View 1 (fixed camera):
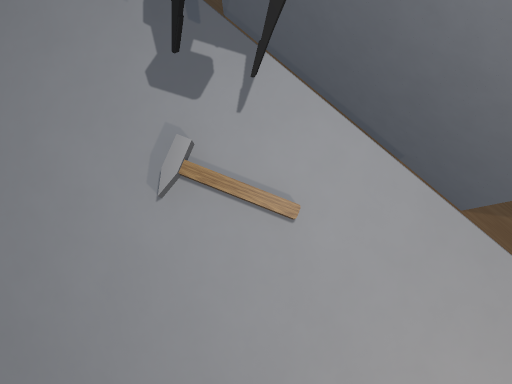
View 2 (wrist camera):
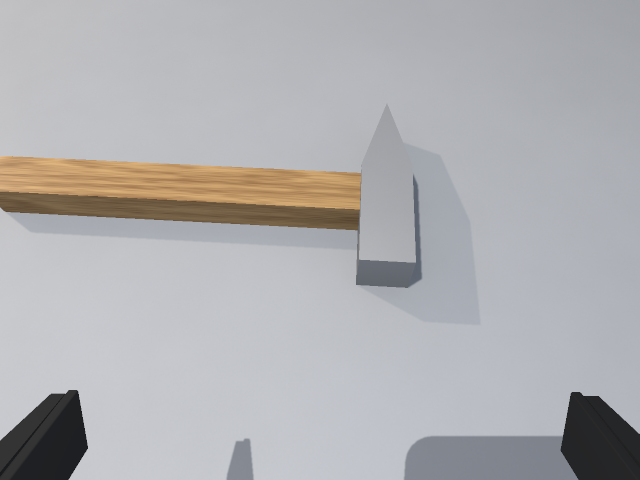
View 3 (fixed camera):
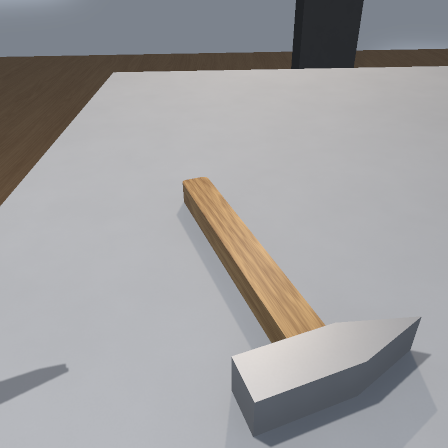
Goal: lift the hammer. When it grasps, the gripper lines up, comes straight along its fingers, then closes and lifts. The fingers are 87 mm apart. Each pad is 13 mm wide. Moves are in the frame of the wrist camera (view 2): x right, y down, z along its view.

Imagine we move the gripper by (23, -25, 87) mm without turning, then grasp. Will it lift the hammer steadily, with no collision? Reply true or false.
false
